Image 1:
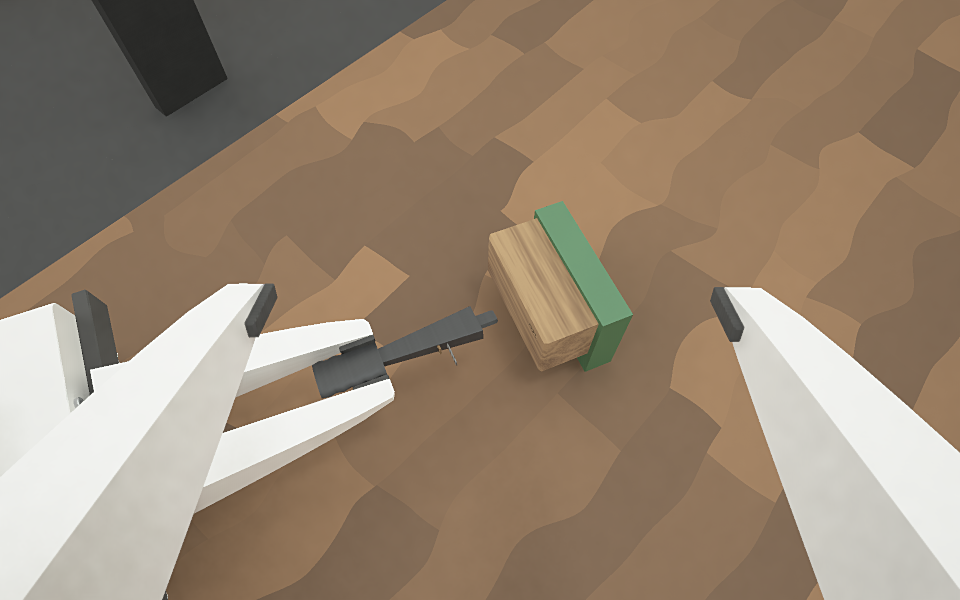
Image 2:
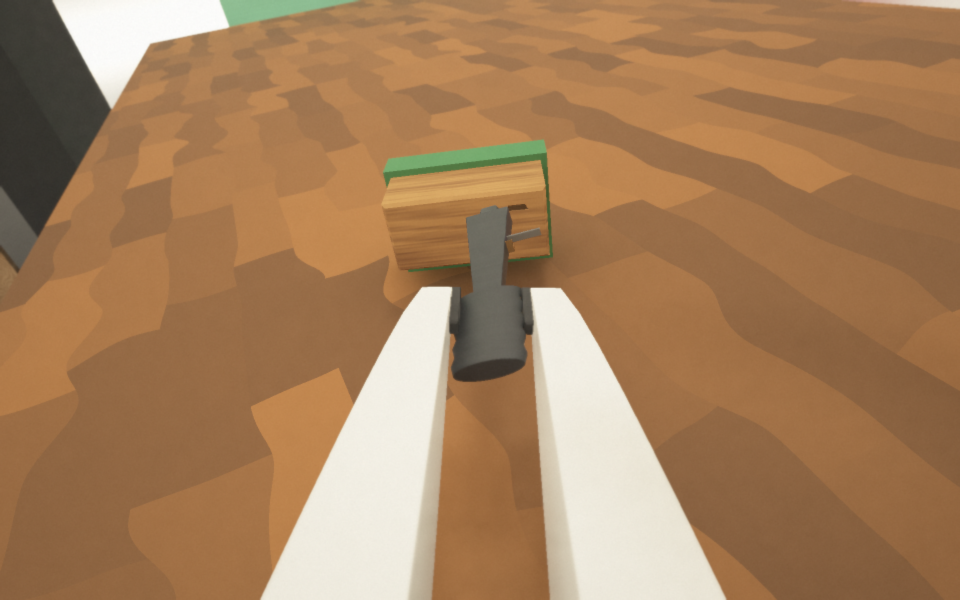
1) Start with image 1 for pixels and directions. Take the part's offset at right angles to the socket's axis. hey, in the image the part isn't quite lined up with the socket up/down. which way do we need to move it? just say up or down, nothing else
down
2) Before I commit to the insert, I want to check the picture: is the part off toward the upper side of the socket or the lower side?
It's off toward the upper side in the picture.
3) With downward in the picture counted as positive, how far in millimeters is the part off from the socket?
-11.7 mm
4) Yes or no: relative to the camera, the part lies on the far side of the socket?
No
